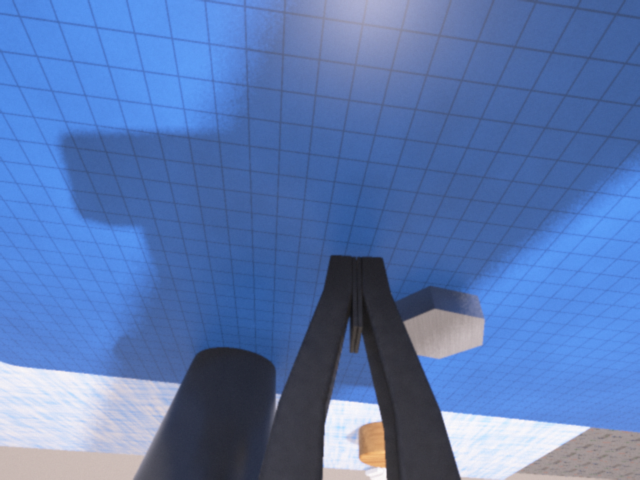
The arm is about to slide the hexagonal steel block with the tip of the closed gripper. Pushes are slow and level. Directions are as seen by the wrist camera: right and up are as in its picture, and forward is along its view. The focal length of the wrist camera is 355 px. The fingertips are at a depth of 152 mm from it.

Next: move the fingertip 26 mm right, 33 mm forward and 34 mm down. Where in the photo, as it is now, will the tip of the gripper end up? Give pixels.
(398, 330)

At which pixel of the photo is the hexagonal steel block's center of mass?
(435, 324)

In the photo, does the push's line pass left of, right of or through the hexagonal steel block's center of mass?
Left of it

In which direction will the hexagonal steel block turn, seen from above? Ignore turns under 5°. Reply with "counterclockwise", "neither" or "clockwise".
counterclockwise

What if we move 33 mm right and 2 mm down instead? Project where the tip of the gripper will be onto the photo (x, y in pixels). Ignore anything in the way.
(431, 276)
